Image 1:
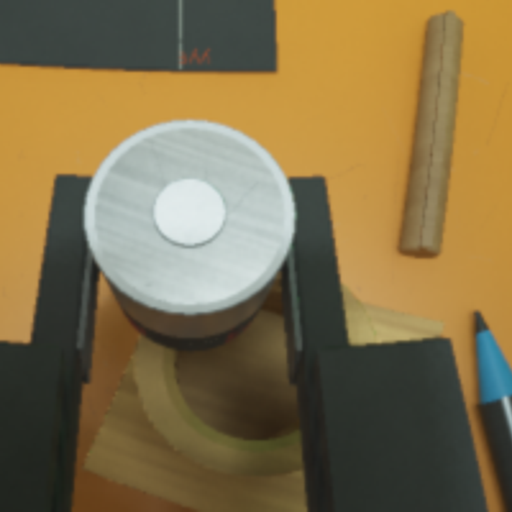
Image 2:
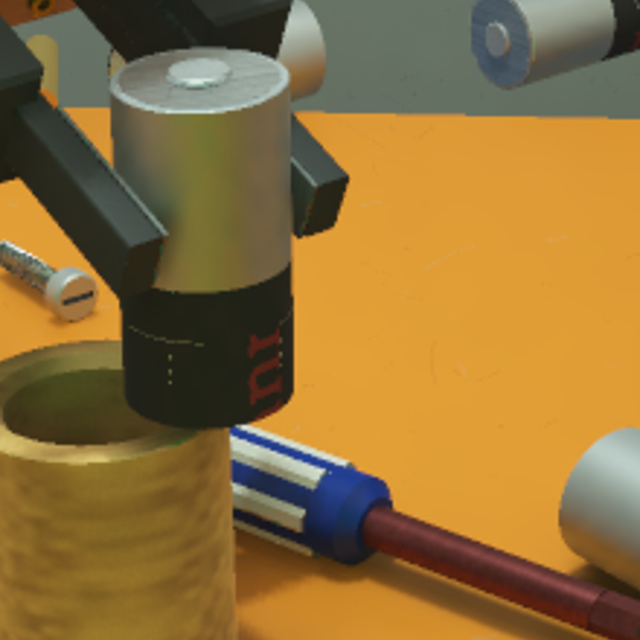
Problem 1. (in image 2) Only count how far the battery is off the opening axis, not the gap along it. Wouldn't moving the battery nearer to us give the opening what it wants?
No
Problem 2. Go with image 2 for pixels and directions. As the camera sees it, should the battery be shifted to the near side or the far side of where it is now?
the far side
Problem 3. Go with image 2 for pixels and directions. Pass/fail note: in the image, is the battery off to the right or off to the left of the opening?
Off to the right
